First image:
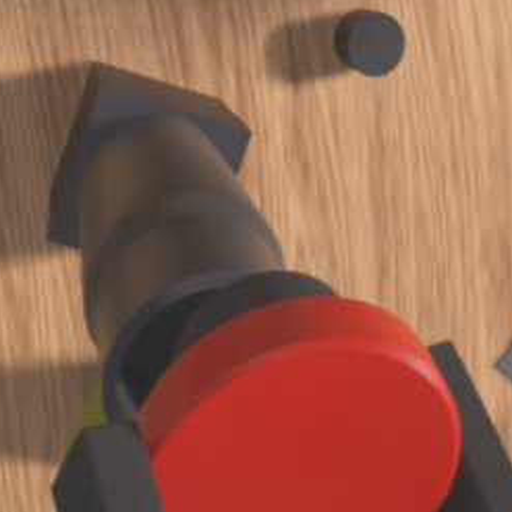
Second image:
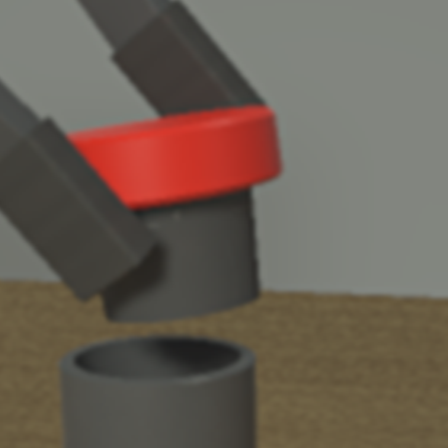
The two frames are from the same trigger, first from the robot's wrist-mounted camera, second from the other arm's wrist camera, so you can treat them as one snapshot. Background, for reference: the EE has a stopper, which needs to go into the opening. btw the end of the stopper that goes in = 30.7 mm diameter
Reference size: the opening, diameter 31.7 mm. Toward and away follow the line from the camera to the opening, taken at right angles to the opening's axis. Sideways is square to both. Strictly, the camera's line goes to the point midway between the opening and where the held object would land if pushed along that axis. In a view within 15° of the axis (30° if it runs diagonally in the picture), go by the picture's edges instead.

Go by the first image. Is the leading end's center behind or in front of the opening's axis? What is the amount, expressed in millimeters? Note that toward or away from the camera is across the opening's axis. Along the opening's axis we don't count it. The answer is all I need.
In front, 5.8 mm
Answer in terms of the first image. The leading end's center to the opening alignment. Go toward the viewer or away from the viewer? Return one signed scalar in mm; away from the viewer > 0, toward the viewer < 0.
5.8
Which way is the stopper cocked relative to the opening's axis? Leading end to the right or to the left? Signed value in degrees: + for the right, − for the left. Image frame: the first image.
3
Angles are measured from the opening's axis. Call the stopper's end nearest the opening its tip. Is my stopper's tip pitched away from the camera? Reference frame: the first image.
No.
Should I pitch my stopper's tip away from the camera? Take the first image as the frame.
Yes.
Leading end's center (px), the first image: [263, 355]
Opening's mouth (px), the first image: [212, 379]
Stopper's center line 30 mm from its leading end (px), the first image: [296, 478]
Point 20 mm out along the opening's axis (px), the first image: [227, 436]
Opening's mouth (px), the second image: [157, 357]
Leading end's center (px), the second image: [183, 306]
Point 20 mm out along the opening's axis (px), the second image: [154, 252]
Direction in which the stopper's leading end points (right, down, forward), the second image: [0.14, 0.97, 0.21]
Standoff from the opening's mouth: 11.7 mm
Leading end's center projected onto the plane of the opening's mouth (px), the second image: [185, 369]
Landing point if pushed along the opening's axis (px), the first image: [251, 327]
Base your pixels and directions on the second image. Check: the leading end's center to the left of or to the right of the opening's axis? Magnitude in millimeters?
Right, 5.1 mm
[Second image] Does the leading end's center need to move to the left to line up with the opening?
Yes
